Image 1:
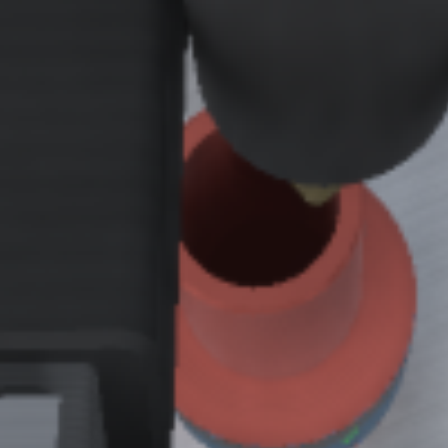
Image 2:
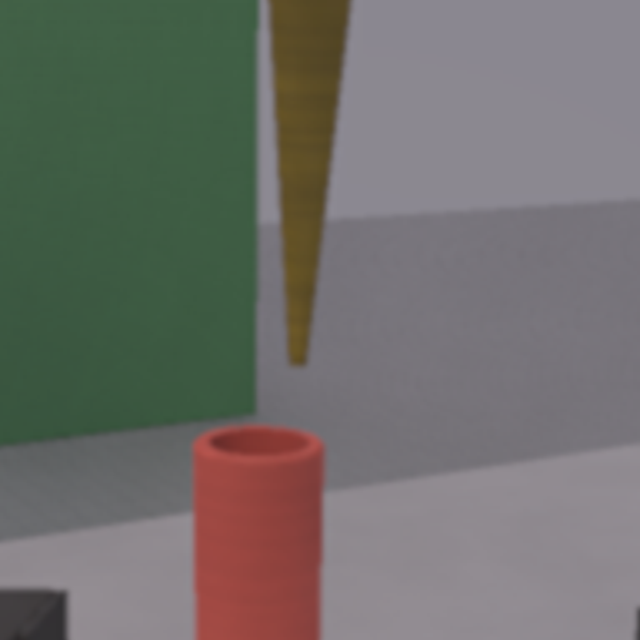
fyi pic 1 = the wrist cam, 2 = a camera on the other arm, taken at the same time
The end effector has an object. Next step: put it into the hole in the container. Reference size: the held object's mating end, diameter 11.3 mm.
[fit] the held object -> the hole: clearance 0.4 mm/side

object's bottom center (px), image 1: (317, 186)
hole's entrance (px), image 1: (256, 202)
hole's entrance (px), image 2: (259, 442)
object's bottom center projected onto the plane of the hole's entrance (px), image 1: (318, 206)
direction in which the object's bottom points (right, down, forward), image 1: [-0.06, 0.33, 0.94]
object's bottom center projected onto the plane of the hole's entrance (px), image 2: (296, 442)
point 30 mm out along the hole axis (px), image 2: (260, 182)
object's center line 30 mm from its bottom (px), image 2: (306, 96)

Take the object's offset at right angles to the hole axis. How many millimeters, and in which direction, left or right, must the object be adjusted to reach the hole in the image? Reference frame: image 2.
4.5 mm, left

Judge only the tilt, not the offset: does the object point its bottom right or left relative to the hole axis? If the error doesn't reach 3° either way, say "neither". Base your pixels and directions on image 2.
neither
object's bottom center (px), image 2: (297, 364)
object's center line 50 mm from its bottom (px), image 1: (327, 62)
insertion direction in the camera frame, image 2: [-0.02, 0.93, 0.37]

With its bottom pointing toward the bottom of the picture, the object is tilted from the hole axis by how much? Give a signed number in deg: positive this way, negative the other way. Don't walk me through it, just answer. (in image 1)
-1

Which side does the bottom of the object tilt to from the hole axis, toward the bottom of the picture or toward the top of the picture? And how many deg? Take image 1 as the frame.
up, 1°
